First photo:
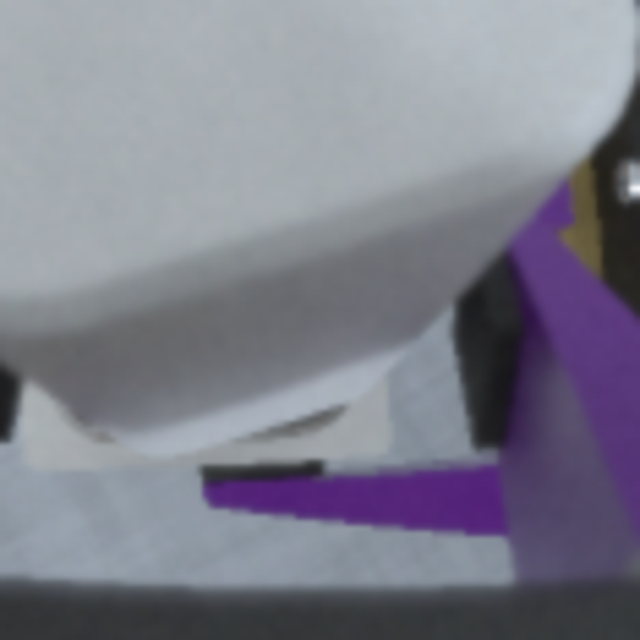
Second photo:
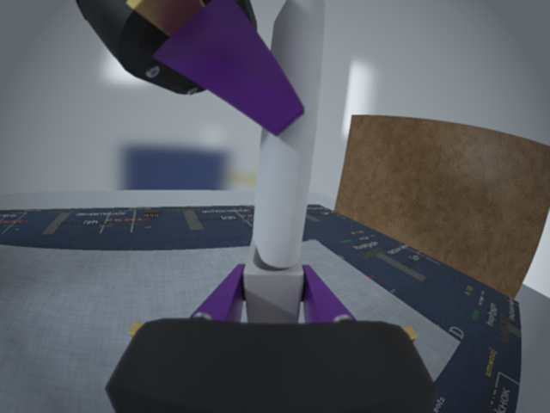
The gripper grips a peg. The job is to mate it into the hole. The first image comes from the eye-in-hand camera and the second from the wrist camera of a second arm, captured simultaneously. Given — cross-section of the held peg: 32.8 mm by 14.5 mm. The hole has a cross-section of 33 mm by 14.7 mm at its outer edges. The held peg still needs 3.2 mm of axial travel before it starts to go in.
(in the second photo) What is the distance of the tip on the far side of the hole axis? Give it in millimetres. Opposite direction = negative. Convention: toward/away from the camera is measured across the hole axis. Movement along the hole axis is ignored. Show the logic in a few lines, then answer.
Tip at (273, 248), hole at (273, 250)
Gap along the axis ≈ 3.2 mm
Pushed straight in, it lands at (273, 255)
Its miss has a component of 4.8 px nearer to the camera
Scale that way ≈ 1.05 px/mm
Offset = 4.8 / 1.05 = 4.6 mm
=> -4.6
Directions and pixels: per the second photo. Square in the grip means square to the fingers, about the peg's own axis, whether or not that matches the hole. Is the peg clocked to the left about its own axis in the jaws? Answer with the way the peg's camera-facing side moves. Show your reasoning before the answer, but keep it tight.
Across its tip, its midline runs from (259, 249) to (287, 248)
Square in the fingers, that would run from (259, 246) to (287, 250)
So it's rolled about 19° to the right
=> No
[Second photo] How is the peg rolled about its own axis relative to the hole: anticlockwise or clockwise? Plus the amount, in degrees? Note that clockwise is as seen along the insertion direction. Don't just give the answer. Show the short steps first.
Across its tip, its midline runs from (259, 249) to (287, 248)
Matched to the hole, that would run from (258, 247) to (287, 249)
So it's rolled about 15° anticlockwise
=> 15 degrees anticlockwise
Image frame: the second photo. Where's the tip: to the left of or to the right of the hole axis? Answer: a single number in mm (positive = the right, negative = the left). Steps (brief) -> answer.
Tip at (273, 248), hole at (273, 250)
Gap along the axis ≈ 3.2 mm
Pushed straight in, it lands at (273, 255)
Its miss has a component of 0.5 px to the left
Scale that way ≈ 2.31 px/mm
Offset = 0.5 / 2.31 = 0.2 mm
=> -0.2
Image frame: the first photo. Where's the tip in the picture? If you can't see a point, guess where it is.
(244, 366)
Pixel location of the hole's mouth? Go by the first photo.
(202, 367)
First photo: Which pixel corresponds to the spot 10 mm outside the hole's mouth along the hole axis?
(198, 365)
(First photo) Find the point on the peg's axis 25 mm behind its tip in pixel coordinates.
(244, 336)
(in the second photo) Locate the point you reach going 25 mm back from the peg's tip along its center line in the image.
(279, 189)
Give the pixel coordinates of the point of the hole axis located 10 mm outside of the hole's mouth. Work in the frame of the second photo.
(274, 229)
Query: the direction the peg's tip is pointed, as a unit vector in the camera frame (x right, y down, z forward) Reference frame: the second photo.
[-0.10, 0.96, 0.27]
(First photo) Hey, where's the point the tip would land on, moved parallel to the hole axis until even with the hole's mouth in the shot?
(244, 367)
